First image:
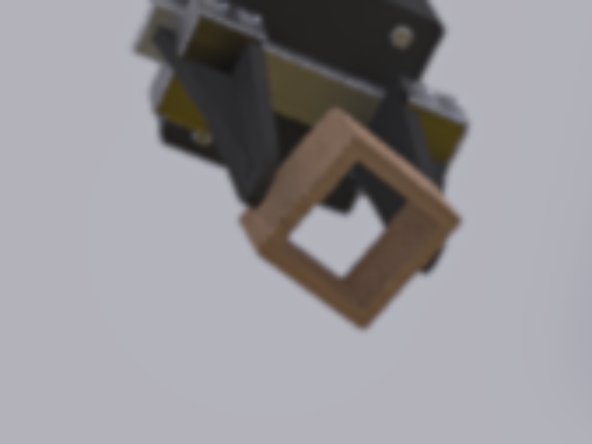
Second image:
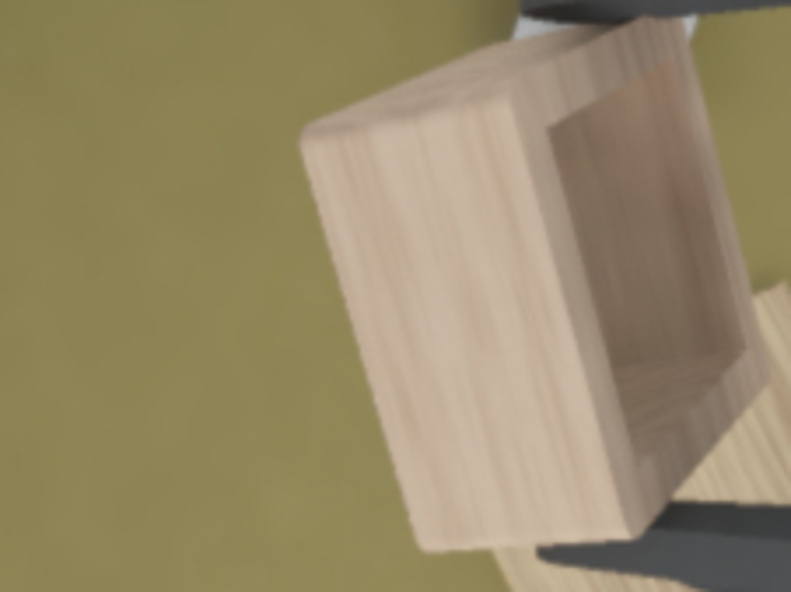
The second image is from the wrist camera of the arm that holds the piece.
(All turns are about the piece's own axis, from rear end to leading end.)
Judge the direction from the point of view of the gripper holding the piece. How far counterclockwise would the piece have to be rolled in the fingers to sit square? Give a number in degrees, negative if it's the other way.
-16

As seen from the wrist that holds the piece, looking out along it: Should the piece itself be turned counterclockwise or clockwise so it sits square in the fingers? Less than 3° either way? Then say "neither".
Clockwise

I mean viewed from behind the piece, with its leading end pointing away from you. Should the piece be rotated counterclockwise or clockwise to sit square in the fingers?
Clockwise
